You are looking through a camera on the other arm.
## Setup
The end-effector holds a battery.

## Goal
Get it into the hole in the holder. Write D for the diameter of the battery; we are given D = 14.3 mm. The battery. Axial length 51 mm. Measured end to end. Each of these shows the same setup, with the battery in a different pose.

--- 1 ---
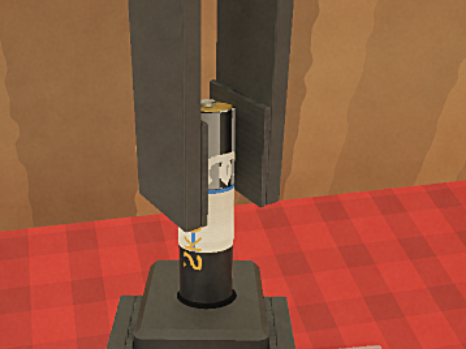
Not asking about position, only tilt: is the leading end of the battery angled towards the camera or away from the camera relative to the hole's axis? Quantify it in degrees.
0°
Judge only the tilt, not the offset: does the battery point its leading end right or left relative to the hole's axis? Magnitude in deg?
0°
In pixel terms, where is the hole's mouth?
(206, 295)

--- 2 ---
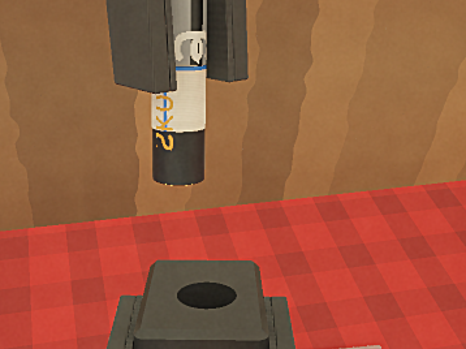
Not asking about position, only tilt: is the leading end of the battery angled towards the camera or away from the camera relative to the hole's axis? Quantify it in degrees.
1° towards
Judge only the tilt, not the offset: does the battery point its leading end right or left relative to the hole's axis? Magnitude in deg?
1° left
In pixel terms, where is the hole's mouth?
(206, 295)

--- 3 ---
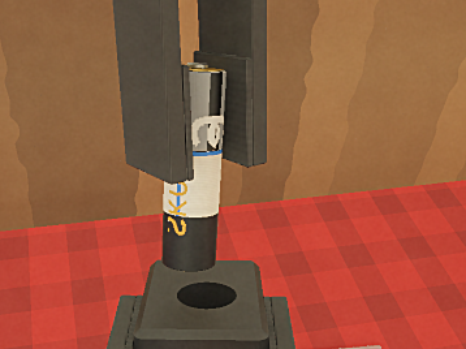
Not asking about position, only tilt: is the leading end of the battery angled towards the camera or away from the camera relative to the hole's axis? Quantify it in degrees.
4° towards
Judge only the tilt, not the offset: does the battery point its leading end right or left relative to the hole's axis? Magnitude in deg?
3° left
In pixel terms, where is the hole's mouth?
(206, 295)

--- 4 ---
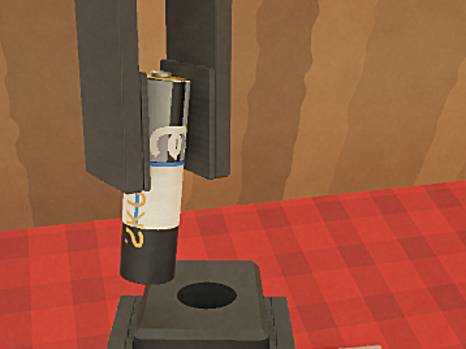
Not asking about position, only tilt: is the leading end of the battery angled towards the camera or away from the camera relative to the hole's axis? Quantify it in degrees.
4° towards
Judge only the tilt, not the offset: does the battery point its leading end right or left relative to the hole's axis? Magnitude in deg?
5° left
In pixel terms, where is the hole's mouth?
(206, 295)

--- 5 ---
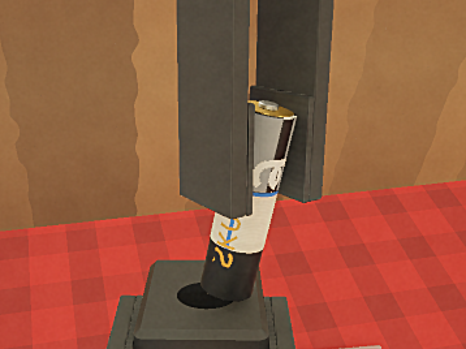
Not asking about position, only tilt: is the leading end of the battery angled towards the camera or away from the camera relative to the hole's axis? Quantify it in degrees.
3° away
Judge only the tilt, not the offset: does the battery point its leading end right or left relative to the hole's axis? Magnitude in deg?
11° left
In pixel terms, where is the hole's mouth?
(206, 295)

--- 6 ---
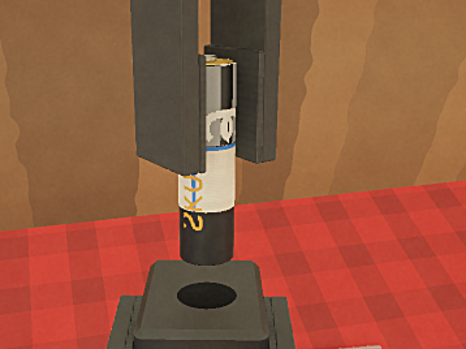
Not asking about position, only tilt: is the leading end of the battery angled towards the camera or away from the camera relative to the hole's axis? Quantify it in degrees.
0°
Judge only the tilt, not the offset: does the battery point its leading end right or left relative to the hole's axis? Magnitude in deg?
0°
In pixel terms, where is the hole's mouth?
(206, 295)
